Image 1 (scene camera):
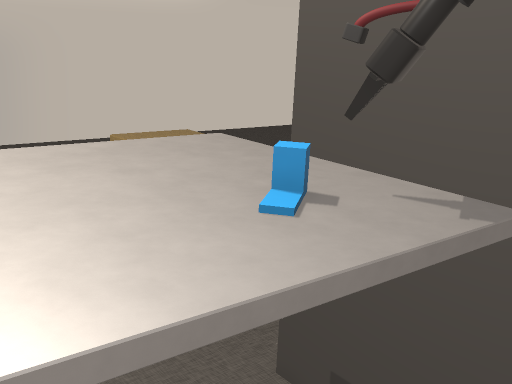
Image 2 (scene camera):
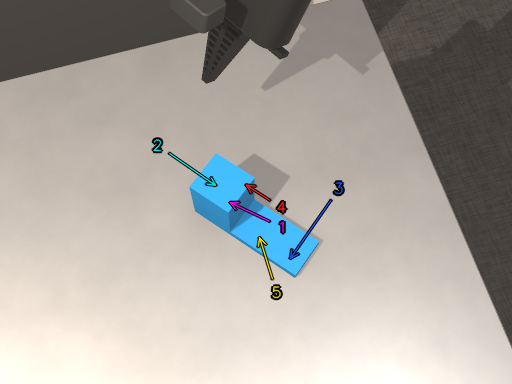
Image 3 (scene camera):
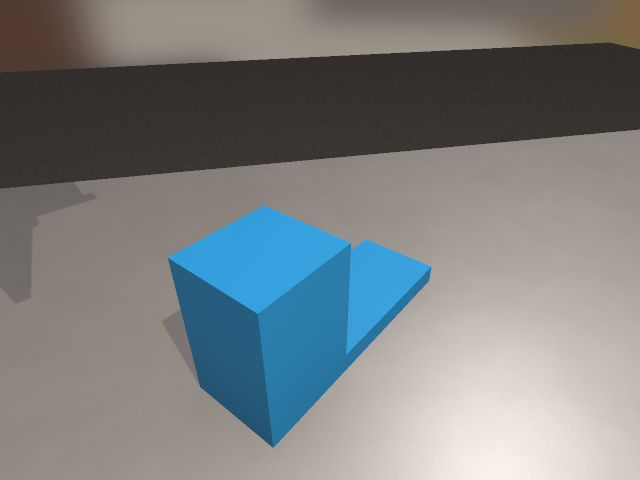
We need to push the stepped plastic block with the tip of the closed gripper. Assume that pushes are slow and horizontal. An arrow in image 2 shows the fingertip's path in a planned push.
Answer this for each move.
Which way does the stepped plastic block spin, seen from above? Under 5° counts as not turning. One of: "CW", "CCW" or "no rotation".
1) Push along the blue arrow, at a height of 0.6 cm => CW
